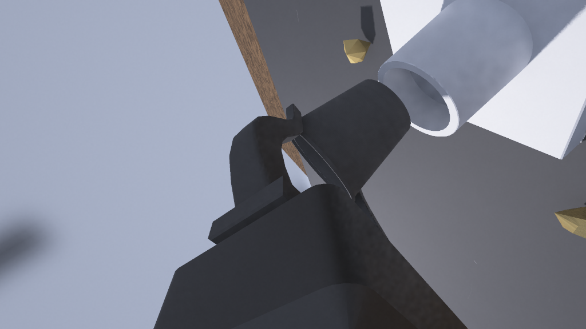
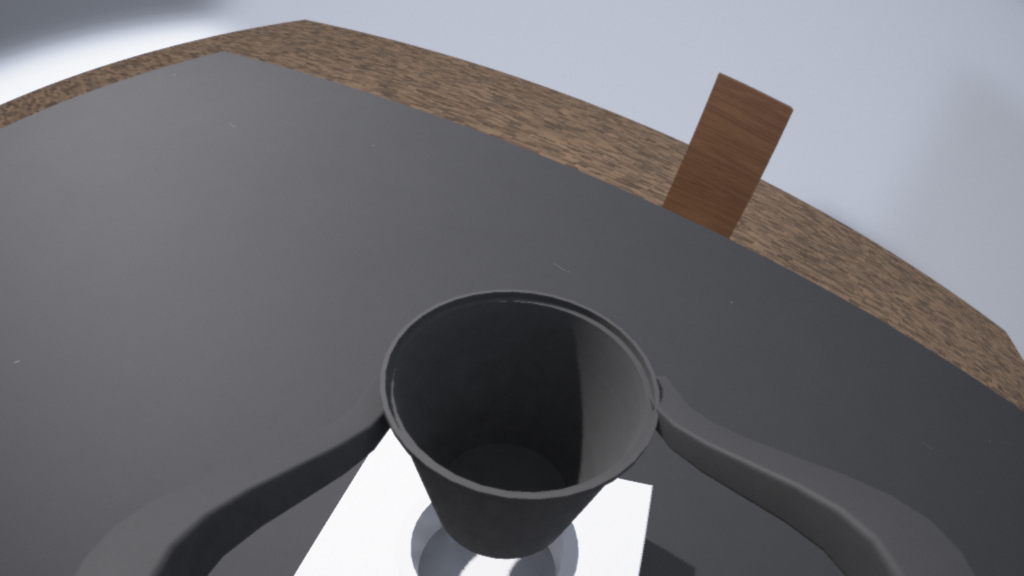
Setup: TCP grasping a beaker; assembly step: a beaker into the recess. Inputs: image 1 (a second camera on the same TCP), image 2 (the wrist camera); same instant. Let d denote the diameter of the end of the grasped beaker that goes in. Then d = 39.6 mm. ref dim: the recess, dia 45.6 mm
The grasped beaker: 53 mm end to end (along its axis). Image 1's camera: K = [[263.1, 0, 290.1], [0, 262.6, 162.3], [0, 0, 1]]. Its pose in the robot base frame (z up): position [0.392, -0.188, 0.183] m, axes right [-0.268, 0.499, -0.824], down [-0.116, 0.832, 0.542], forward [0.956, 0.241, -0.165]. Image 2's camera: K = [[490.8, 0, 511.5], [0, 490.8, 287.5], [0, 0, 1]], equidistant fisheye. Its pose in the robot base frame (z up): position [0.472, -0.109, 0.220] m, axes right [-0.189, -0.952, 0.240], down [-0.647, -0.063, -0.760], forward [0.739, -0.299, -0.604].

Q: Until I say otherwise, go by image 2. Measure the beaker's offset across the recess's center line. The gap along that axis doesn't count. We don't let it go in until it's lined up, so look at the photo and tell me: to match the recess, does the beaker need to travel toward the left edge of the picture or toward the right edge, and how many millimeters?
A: Toward the left edge, 4.3 mm
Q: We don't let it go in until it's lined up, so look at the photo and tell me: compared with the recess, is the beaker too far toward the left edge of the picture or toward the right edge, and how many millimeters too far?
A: Toward the right edge, 4.3 mm
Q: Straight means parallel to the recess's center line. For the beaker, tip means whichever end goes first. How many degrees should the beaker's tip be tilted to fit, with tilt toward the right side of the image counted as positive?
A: 3°
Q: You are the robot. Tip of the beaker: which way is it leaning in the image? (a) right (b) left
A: b
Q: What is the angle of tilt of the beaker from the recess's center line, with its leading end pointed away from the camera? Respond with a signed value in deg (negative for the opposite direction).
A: 2
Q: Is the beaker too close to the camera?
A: No.
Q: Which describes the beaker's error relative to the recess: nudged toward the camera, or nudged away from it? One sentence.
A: It's nudged away from the camera.
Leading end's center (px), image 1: (383, 107)
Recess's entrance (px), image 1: (413, 101)
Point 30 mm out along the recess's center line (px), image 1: (374, 136)
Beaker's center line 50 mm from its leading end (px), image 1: (320, 161)
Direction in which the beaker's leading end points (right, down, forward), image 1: [0.76, -0.65, 0.07]
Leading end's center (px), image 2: (503, 497)
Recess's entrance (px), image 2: (487, 544)
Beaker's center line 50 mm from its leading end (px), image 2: (521, 383)
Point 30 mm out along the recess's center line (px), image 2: (487, 494)
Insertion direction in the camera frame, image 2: [-0.04, 0.82, 0.57]
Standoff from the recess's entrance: 12.3 mm
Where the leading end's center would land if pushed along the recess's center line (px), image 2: (502, 516)
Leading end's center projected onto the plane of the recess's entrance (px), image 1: (398, 93)
